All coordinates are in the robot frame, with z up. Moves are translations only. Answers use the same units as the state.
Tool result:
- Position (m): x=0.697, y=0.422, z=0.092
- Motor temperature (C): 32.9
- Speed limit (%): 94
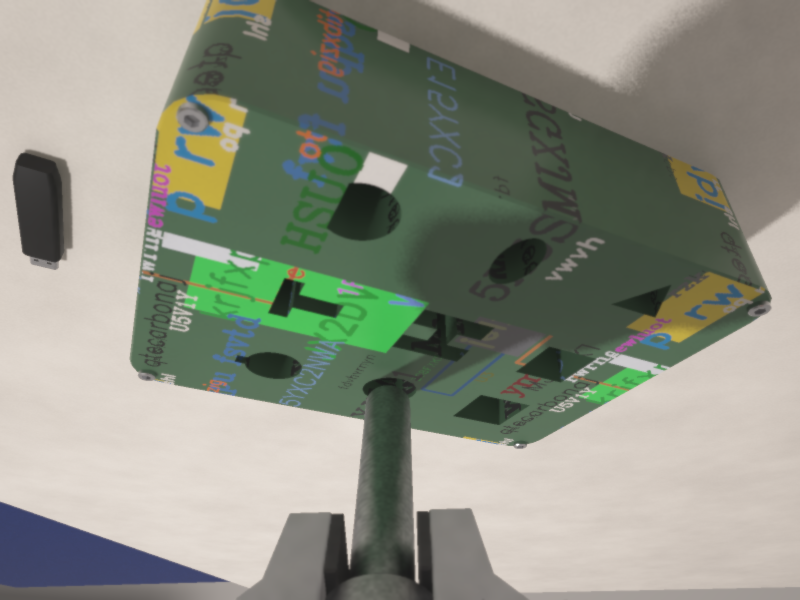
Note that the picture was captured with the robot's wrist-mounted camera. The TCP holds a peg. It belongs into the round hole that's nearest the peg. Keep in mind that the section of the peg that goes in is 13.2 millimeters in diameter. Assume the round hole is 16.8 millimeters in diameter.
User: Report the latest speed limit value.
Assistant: 94%
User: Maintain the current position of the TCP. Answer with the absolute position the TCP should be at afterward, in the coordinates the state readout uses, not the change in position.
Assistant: x=0.697, y=0.422, z=0.092
